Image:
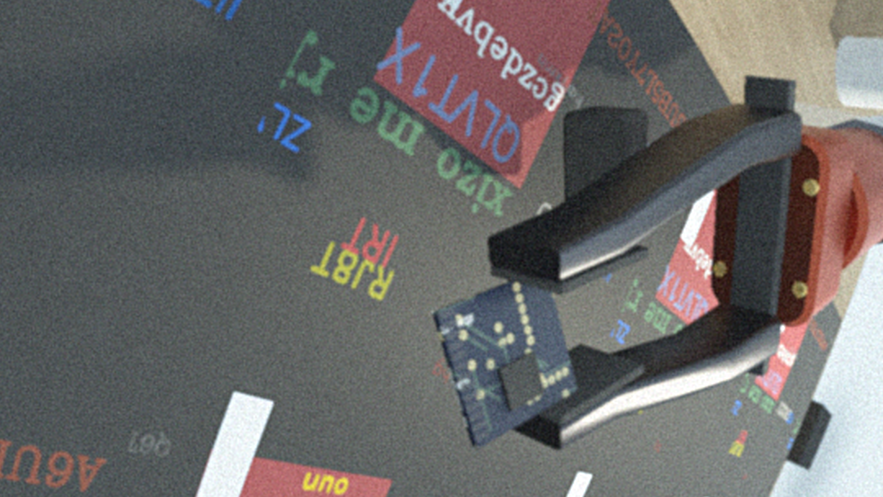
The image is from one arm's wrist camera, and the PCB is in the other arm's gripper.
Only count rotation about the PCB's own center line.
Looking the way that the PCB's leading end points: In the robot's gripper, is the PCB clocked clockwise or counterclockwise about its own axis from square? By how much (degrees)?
Clockwise, 18 degrees
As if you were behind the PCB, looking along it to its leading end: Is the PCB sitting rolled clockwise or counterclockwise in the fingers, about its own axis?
Clockwise
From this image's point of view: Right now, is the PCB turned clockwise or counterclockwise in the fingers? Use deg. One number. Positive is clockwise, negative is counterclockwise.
-18
